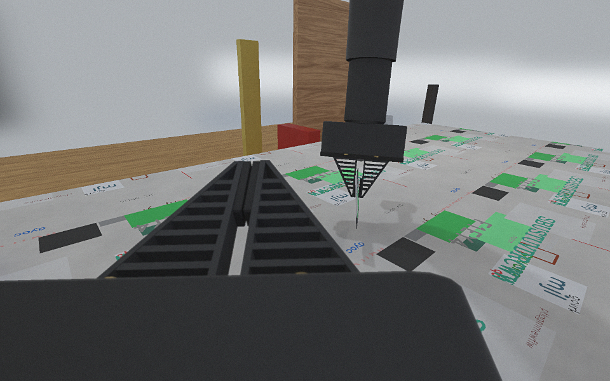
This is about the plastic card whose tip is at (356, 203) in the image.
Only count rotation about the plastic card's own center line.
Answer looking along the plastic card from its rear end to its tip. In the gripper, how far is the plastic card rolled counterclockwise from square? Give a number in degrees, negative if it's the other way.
-6

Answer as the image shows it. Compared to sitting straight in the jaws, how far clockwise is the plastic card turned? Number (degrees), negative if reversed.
-6
